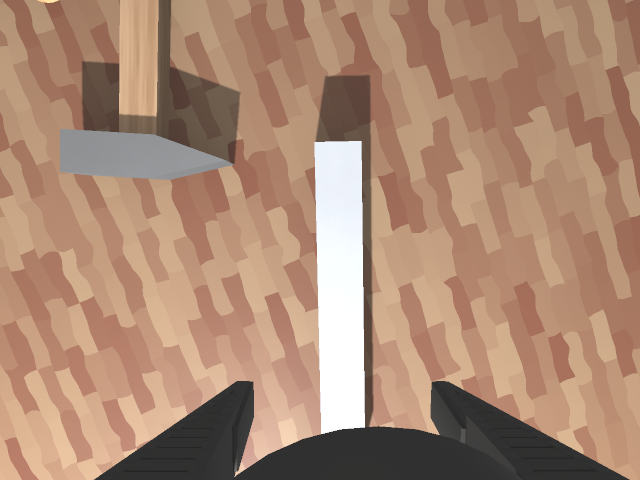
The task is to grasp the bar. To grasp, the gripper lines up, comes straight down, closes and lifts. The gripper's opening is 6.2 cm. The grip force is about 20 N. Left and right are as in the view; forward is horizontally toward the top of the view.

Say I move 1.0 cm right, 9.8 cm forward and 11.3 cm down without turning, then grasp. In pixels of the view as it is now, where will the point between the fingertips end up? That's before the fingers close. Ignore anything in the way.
(346, 156)

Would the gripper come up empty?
No
